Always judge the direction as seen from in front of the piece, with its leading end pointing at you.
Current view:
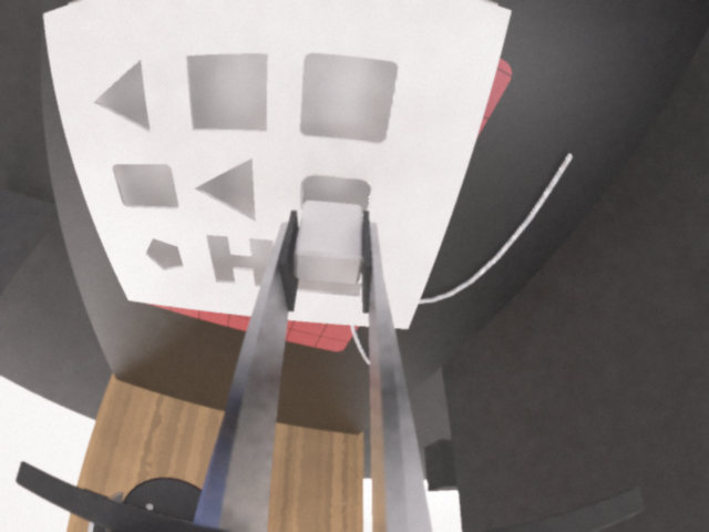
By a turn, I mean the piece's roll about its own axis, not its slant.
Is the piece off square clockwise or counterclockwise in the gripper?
counterclockwise
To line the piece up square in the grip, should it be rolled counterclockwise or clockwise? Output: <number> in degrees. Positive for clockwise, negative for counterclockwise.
6.0
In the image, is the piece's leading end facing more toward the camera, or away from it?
away
